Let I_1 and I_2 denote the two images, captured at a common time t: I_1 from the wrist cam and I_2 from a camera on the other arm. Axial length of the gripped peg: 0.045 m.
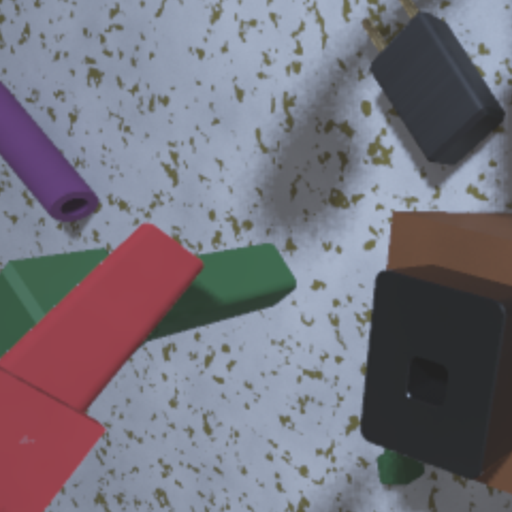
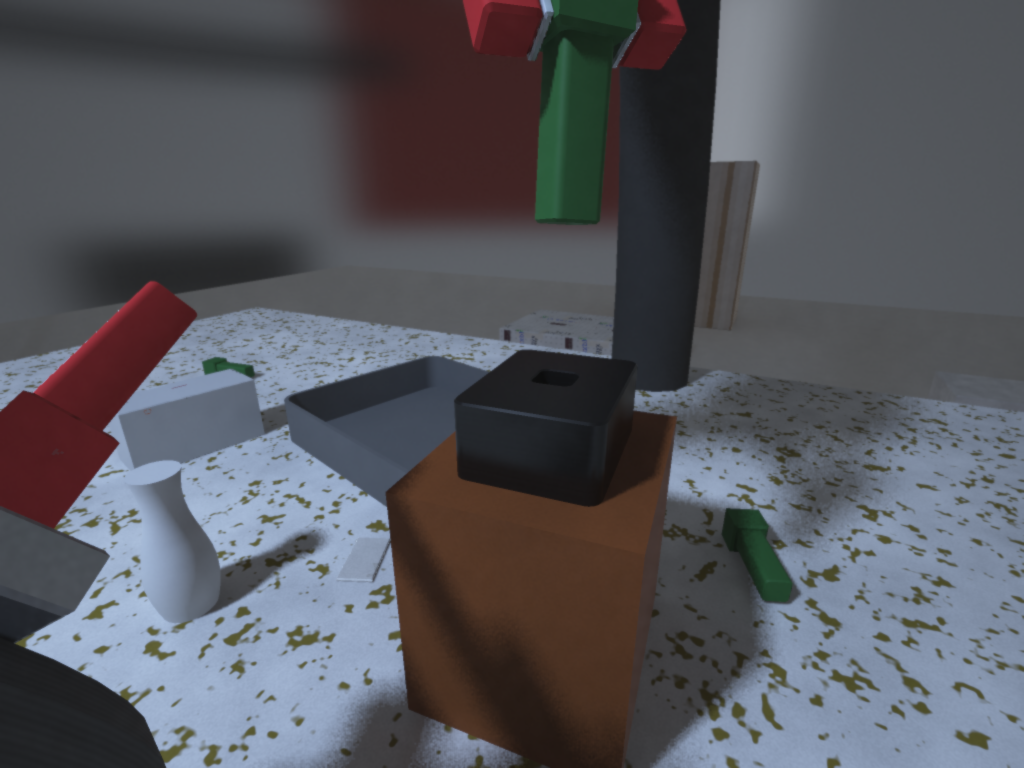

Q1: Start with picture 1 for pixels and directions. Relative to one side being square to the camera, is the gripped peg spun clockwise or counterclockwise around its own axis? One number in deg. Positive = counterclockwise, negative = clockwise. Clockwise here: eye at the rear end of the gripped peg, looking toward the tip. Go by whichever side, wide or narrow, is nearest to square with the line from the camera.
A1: 19.2
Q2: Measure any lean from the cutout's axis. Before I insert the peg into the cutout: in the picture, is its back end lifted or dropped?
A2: Dropped
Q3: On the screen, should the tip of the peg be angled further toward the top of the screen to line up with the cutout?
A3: No
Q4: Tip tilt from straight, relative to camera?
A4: 2.7° toward the camera.
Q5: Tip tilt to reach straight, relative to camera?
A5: 2.7° away from the camera.
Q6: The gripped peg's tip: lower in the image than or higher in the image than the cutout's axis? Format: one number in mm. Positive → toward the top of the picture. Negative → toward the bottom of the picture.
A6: 32.1
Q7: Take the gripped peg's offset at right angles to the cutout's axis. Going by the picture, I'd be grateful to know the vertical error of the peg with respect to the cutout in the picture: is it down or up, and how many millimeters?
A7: Up, 32.1 mm
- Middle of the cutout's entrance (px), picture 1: (426, 382)
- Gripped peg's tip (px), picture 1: (273, 274)
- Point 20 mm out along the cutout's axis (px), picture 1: (378, 401)
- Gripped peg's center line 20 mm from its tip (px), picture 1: (179, 295)
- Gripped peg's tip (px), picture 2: (566, 223)
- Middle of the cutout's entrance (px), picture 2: (555, 377)
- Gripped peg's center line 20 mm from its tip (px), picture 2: (573, 109)
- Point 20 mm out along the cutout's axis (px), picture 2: (557, 307)
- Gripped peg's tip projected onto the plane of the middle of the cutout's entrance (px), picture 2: (559, 426)
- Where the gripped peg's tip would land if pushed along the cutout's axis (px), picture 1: (406, 261)
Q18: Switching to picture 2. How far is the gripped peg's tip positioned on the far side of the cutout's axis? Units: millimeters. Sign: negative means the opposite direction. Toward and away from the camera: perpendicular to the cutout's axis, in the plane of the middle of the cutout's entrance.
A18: -32.3
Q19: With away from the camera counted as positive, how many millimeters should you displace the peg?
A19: 32.3 mm
